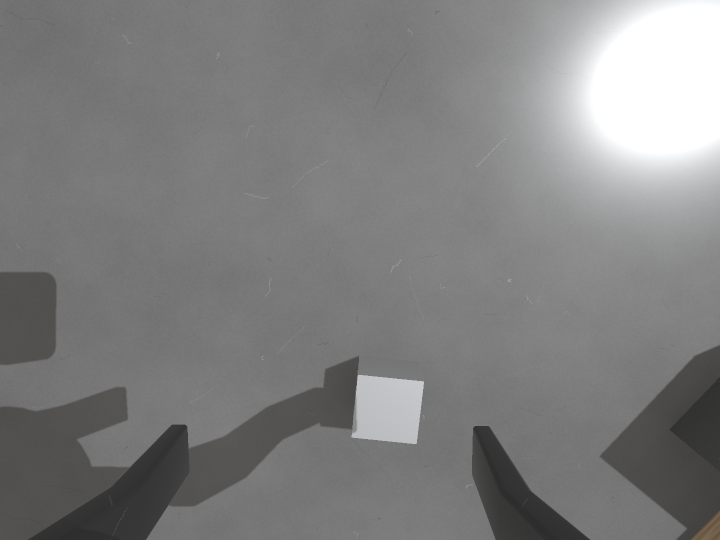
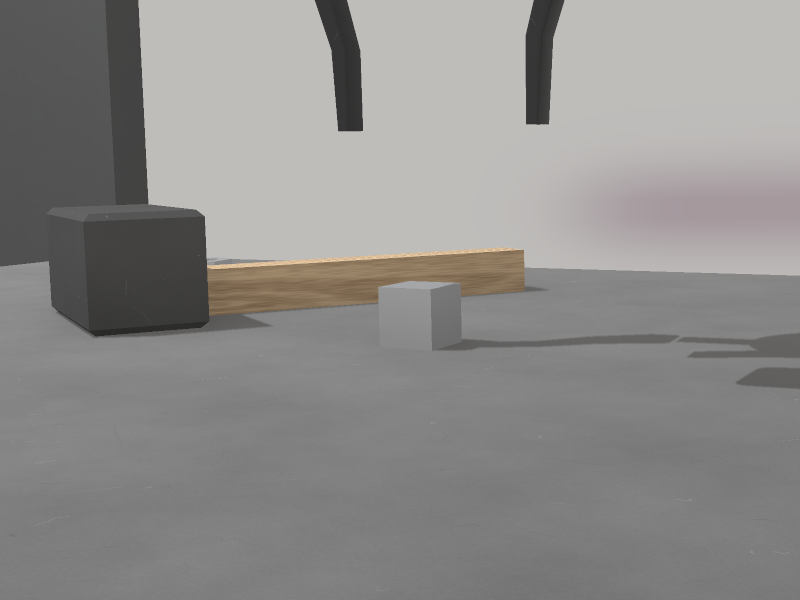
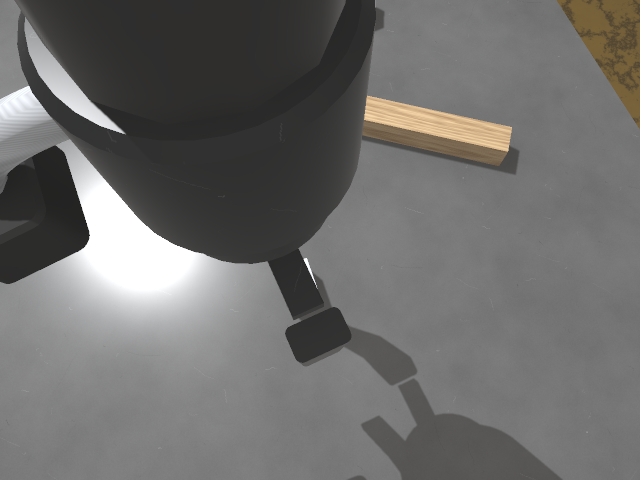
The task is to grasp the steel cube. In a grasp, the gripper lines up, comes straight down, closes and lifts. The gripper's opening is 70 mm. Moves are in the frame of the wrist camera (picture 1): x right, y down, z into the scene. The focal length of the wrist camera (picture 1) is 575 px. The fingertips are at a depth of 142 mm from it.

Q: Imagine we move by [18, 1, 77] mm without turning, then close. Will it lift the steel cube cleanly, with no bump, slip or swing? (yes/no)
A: yes

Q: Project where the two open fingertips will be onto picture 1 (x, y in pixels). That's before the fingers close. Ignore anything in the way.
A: [294, 390] and [479, 391]

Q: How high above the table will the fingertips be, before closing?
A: 6 mm

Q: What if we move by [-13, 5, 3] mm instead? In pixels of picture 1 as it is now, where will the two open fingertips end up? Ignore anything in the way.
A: [140, 464] and [418, 466]

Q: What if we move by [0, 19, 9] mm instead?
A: [199, 510] and [465, 512]

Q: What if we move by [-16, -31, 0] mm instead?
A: [124, 324] and [407, 325]

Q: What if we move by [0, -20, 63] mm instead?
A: [241, 339] and [437, 339]

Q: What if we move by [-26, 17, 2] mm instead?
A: [87, 515] and [366, 517]

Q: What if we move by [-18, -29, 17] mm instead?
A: [143, 326] and [395, 326]
